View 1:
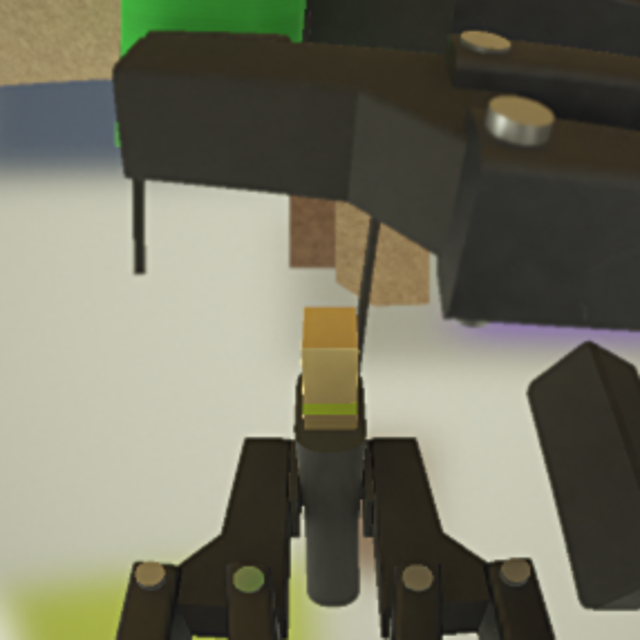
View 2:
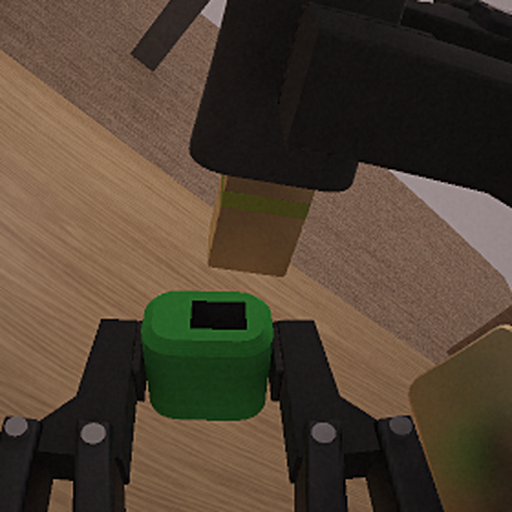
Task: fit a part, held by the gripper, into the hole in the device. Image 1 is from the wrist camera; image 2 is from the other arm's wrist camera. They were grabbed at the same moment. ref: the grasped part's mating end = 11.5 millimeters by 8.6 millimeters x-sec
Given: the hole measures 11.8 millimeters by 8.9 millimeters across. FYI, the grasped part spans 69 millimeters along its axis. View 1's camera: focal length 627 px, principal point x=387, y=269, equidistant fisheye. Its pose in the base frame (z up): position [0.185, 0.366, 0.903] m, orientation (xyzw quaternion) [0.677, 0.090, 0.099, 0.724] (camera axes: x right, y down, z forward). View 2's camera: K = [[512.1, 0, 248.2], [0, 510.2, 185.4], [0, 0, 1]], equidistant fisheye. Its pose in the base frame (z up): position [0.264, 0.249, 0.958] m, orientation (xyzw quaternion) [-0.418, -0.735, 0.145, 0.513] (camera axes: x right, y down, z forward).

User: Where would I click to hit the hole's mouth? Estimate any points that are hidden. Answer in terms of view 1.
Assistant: x=213, y=132
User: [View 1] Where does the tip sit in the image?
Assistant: x=329, y=325
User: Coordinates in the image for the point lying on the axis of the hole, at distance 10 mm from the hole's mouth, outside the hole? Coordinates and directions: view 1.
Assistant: x=213, y=195
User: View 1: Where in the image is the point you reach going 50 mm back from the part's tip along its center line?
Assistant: x=331, y=518
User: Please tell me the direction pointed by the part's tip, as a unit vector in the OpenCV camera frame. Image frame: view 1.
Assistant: [0.05, -0.86, -0.51]
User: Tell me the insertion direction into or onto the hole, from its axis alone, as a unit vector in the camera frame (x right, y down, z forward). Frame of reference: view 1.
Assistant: [0.16, -0.76, -0.63]
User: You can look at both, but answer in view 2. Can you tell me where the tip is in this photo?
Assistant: x=245, y=253
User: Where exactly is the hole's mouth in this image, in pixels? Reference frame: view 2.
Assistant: x=218, y=315
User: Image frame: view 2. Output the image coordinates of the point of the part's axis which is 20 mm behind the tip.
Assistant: x=277, y=138
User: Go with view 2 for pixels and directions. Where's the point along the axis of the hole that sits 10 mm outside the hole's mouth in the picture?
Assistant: x=219, y=278
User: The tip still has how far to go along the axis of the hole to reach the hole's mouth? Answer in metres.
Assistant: 0.0298 m
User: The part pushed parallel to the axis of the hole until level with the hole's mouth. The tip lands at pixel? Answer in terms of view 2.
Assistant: x=238, y=381
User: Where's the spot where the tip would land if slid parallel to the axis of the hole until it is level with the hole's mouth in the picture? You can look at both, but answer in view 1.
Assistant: x=353, y=159
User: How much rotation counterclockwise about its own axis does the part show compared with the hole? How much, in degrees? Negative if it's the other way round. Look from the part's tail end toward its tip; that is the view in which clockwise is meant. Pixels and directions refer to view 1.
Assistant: 0
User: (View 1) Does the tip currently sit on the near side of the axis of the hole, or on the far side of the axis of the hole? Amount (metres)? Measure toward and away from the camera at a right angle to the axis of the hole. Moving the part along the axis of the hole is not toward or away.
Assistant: near side, 0.0046 m
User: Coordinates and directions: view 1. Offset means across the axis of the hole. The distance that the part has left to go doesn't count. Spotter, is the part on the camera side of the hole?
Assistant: Yes
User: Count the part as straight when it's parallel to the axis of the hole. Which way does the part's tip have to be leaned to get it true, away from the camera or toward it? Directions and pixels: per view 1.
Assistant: Toward
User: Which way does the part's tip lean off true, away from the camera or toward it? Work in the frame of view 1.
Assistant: Away
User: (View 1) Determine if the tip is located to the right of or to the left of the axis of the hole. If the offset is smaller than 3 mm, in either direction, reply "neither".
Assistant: right
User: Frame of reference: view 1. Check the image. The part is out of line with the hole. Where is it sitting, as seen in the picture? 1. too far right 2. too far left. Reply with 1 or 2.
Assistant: 1
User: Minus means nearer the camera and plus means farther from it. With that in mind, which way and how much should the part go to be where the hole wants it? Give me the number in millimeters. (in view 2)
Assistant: +18.3 mm
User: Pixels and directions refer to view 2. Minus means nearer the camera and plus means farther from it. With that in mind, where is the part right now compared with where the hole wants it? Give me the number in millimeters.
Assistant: -18.3 mm
